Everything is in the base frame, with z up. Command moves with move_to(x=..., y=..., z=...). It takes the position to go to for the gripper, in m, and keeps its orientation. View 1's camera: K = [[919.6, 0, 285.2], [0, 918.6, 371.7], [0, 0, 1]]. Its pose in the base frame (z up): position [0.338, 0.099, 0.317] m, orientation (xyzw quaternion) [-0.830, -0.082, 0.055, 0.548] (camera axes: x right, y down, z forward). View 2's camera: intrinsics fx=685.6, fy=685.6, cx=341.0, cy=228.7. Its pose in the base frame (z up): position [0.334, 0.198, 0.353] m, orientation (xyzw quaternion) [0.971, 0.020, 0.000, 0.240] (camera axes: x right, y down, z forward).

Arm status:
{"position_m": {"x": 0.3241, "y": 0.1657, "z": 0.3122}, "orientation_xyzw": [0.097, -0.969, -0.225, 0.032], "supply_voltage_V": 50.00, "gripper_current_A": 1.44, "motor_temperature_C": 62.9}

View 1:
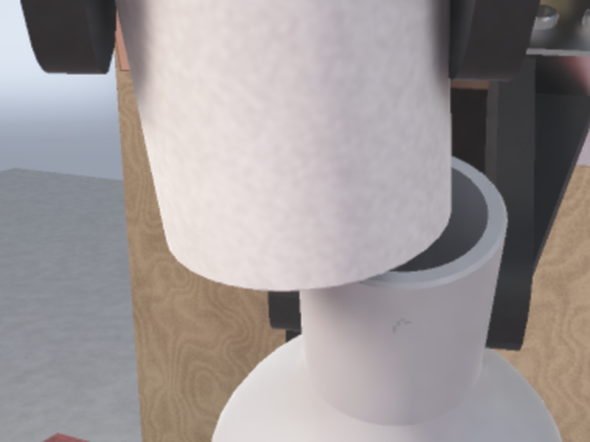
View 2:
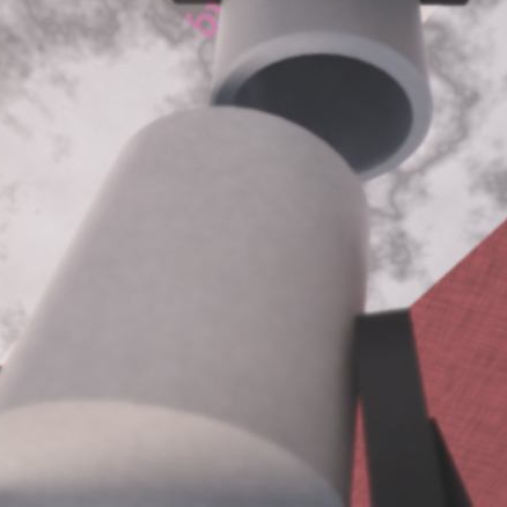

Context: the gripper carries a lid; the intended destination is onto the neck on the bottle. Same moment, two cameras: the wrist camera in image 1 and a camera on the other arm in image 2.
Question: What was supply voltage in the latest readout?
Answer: 50.00 V
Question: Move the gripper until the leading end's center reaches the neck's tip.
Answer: move_to(x=0.3310, y=0.1742, z=0.3111)
